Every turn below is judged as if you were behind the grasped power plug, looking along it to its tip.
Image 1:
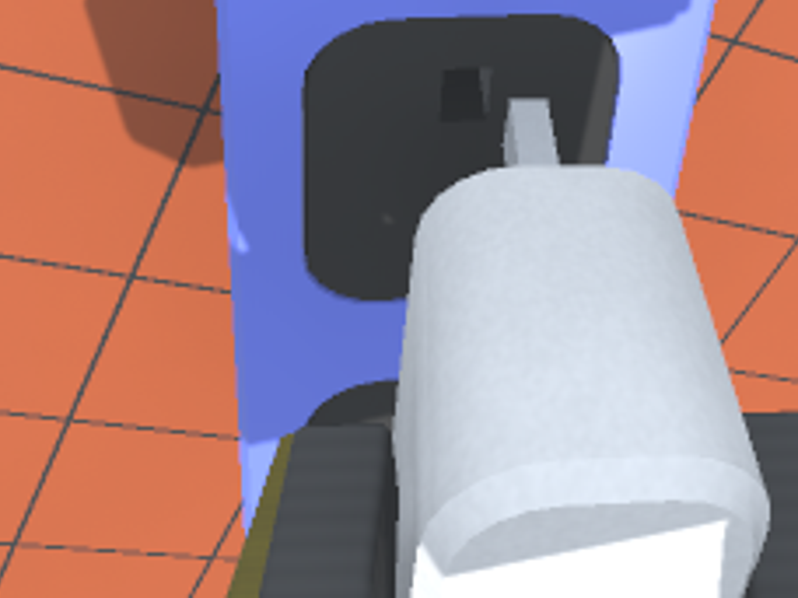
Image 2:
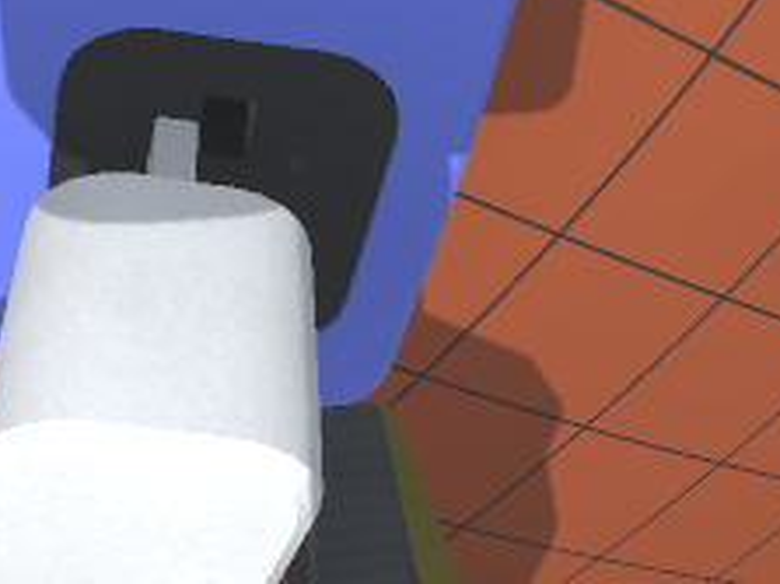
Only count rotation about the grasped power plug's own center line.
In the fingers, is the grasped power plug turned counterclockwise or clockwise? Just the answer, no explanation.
Clockwise
